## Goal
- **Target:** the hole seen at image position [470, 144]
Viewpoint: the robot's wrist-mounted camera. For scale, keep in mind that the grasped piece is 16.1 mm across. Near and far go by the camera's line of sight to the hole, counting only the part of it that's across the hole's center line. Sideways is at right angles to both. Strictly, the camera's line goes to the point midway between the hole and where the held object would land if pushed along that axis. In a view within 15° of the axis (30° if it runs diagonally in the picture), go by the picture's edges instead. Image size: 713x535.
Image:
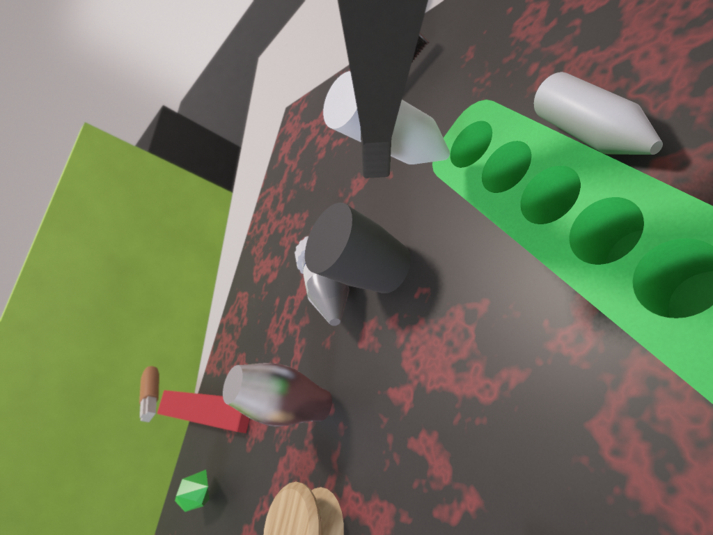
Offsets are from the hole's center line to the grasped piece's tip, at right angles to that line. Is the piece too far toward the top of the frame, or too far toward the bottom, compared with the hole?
Too far toward the bottom
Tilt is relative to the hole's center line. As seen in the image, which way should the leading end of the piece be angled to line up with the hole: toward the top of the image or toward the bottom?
bottom
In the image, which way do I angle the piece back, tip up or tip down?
Tip down
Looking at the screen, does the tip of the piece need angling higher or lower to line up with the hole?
Lower
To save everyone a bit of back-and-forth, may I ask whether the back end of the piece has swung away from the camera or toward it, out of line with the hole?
Toward
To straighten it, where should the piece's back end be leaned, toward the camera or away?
It should be leaned away from the camera.
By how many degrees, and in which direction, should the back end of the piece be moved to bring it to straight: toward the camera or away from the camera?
10°, away from the camera
